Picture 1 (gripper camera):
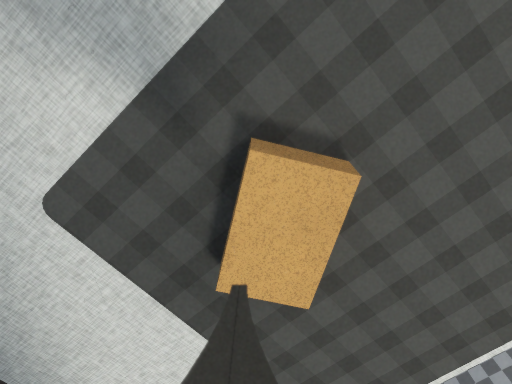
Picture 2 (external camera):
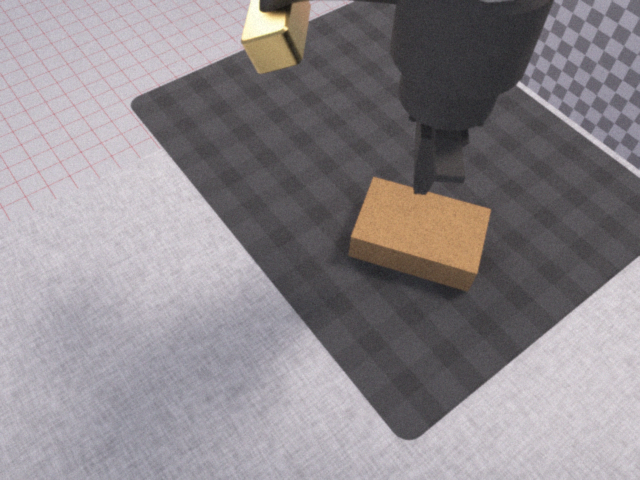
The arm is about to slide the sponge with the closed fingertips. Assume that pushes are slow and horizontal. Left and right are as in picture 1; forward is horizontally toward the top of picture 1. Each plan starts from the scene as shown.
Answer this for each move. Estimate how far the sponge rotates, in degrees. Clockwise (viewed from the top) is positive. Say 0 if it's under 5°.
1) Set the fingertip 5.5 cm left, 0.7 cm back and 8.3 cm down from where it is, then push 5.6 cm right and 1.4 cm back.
-11
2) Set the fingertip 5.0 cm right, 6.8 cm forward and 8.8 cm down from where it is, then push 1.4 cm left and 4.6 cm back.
0
